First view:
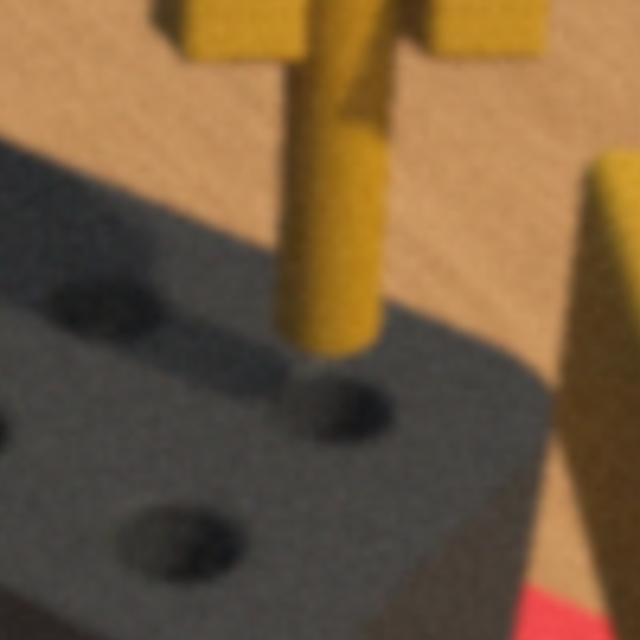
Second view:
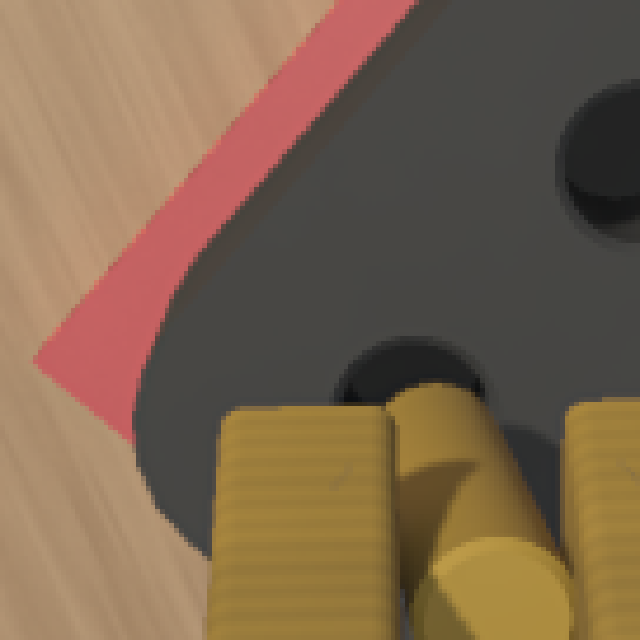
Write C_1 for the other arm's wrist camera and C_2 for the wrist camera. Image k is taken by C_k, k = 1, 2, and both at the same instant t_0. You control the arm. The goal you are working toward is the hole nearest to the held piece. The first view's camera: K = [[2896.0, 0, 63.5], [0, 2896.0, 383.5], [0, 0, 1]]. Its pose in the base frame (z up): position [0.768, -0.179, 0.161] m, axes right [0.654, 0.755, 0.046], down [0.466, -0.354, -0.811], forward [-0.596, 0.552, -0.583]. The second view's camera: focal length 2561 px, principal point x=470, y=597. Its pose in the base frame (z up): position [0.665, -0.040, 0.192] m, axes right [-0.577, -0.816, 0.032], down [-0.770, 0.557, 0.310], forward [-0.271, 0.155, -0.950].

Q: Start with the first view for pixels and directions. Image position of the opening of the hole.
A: x=330, y=403

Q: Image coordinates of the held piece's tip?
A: x=325, y=328

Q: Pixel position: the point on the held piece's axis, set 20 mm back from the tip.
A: x=335, y=142

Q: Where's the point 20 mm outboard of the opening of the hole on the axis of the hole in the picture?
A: x=352, y=220

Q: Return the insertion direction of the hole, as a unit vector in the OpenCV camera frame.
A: [-0.05, 0.81, 0.58]

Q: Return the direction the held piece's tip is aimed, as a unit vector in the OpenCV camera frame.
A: [0.01, 0.79, 0.61]

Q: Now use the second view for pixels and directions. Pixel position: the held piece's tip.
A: x=434, y=446

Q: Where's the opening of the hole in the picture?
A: x=415, y=419

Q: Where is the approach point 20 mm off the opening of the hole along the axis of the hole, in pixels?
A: x=418, y=490

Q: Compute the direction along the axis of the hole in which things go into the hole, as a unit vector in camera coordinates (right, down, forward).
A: [-0.03, -0.31, 0.95]

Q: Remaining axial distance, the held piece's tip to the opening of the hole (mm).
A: 8 mm

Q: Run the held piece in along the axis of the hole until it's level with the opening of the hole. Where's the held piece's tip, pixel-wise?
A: x=432, y=418

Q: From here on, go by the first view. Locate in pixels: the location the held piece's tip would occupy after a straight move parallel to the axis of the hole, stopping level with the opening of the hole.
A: x=316, y=404

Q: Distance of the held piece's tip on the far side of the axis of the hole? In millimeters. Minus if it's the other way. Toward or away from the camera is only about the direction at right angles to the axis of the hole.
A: 0

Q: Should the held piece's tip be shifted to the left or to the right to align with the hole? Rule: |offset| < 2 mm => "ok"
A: ok

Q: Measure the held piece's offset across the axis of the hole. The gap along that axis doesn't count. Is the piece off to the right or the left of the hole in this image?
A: The left

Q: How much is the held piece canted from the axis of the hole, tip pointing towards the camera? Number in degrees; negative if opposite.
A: -3

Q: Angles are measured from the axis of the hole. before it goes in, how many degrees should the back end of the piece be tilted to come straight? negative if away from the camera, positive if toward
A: -3°

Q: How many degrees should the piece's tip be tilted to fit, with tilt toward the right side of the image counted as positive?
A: -3°

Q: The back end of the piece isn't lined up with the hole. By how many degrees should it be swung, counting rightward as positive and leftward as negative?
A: +3°

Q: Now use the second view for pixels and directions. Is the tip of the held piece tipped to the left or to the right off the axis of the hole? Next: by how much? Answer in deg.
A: left, 3 degrees
